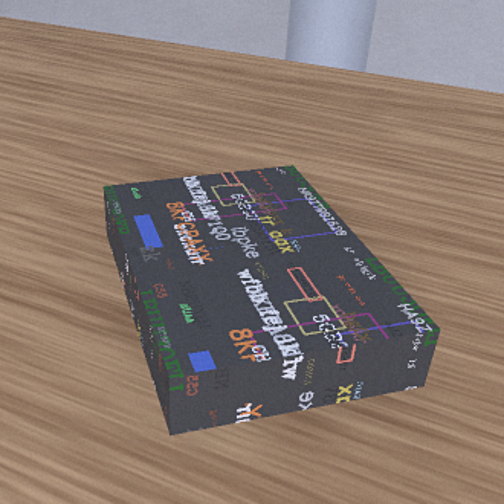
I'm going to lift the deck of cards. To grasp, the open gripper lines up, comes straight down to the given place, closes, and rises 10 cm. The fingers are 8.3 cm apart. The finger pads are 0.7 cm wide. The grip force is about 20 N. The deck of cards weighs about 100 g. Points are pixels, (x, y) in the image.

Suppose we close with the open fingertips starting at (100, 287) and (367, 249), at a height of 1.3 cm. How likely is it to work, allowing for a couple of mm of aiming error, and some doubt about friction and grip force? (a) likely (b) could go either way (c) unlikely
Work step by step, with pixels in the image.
Way in: clear.
The fingers overlap it by 0.6 cm from their tips.
Width at the pads: 6.8 cm
Once gripped, the pads press on it head-on.
Weight: about 100 g
Center of mass: (243, 273), 0.3 cm horizontally from the middle of where it's gripped
The pads can hold that.
Answer: a
